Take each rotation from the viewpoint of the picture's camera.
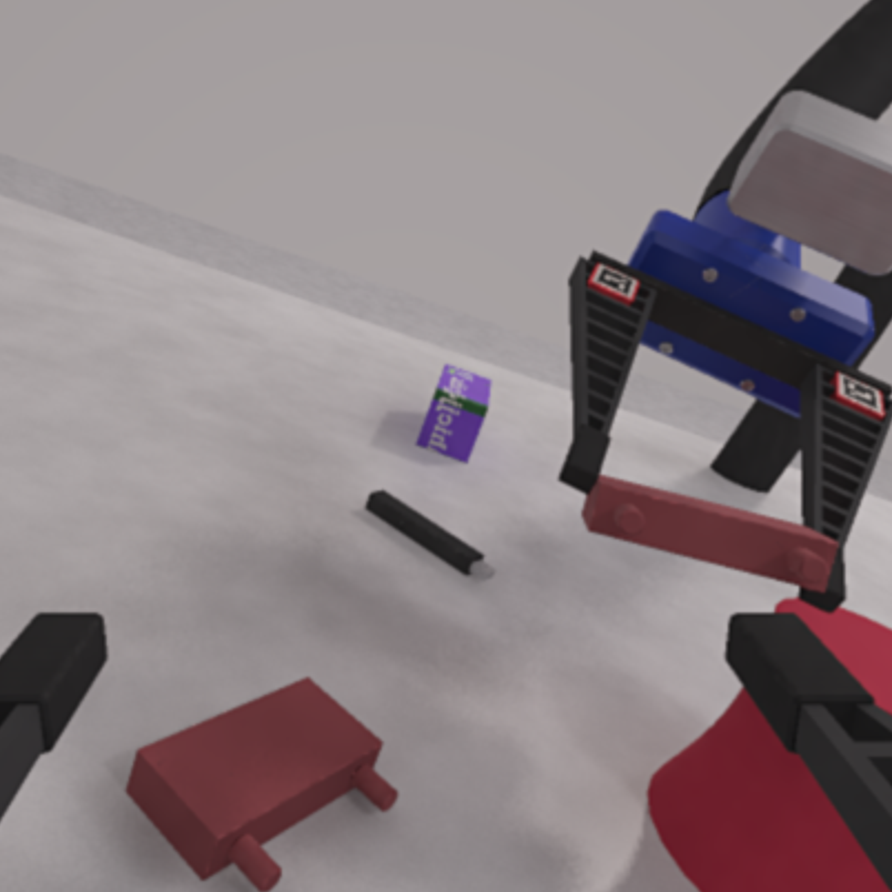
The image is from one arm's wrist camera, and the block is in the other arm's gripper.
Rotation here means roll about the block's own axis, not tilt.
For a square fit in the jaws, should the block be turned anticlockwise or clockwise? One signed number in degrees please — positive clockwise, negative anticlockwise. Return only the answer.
12
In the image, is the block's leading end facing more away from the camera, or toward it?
toward
